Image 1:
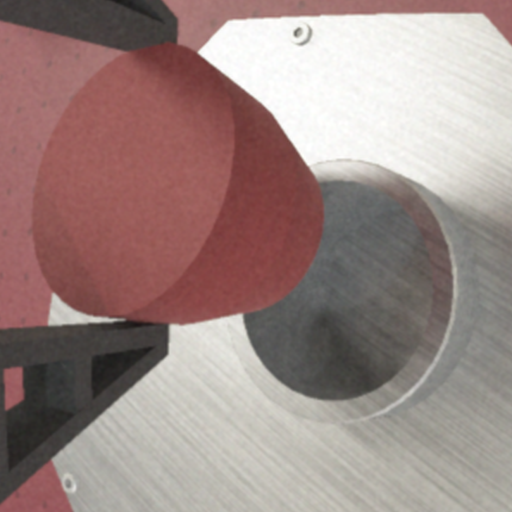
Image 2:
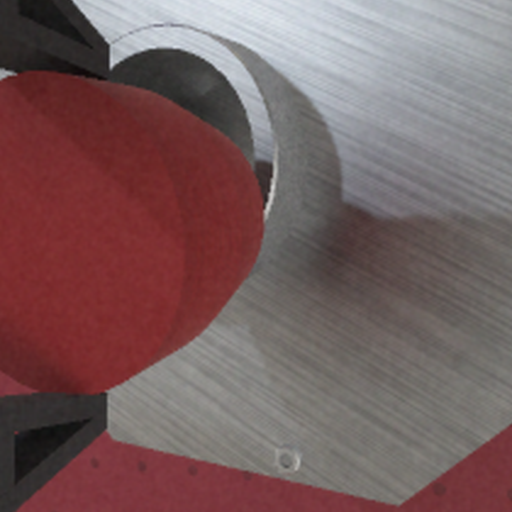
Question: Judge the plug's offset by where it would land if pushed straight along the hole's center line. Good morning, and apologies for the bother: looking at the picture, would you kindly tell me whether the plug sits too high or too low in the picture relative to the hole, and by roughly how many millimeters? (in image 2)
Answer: Too low, by 7 mm
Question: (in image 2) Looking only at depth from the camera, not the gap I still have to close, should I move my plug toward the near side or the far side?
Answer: Toward the far side.
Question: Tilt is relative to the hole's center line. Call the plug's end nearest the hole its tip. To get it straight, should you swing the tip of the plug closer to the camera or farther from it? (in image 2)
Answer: closer
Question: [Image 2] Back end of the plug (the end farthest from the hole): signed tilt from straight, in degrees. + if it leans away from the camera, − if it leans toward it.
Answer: -2°
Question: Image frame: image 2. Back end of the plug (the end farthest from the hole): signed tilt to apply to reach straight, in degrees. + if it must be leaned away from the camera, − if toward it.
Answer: 2°
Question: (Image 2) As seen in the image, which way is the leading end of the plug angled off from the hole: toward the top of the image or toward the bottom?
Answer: top
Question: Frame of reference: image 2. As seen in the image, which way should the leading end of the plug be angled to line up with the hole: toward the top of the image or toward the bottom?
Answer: bottom
